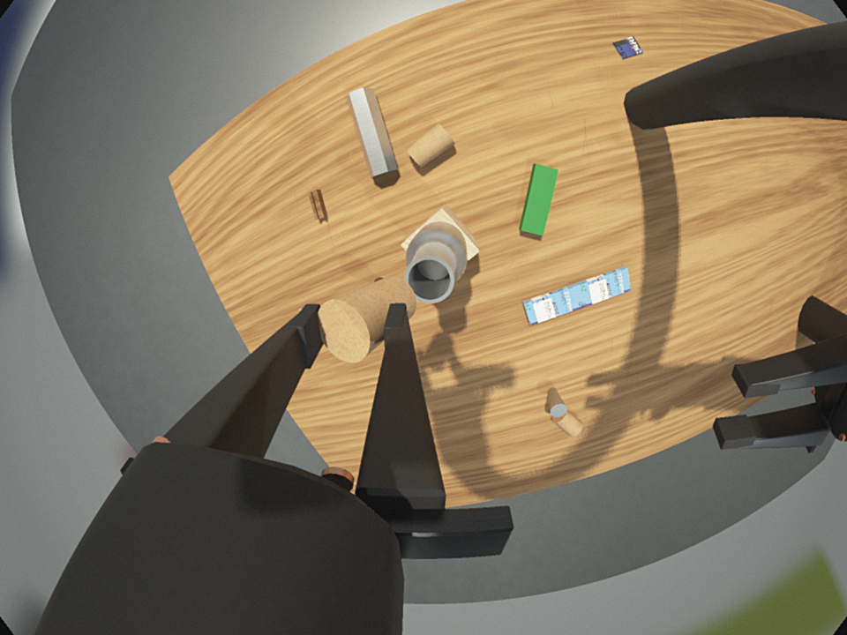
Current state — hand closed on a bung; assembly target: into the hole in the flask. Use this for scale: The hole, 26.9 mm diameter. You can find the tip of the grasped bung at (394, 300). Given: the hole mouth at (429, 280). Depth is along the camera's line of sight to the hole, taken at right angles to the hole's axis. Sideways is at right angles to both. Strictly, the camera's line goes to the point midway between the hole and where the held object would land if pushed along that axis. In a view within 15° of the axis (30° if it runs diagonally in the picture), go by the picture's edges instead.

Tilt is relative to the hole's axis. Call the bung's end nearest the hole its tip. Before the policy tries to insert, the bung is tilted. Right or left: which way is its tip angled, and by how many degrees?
Right, 18 degrees
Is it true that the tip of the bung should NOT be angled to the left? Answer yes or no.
no
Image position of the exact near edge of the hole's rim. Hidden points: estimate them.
(437, 261)
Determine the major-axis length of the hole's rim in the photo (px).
42
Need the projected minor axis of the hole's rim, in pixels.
40
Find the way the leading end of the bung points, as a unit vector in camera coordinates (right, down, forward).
[0.43, -0.34, 0.83]
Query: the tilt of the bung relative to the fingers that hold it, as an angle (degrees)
26
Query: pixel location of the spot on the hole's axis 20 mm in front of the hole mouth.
(425, 290)
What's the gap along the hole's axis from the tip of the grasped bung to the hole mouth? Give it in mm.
44 mm
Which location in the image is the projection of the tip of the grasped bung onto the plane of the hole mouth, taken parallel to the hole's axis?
(408, 275)
